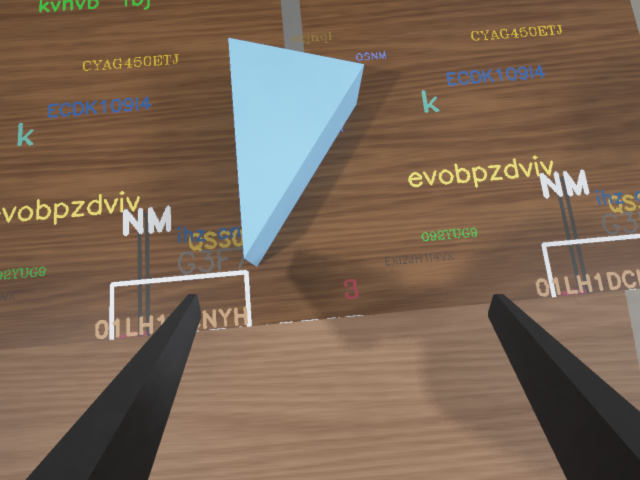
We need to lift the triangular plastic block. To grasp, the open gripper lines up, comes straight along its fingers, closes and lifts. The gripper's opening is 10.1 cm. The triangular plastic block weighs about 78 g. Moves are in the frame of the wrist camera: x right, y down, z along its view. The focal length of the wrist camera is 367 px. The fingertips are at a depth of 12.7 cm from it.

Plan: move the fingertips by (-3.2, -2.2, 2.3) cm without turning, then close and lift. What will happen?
It's held firmly, and lifts cleanly.

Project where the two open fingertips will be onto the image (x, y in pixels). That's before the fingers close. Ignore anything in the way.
(139, 241) and (387, 241)
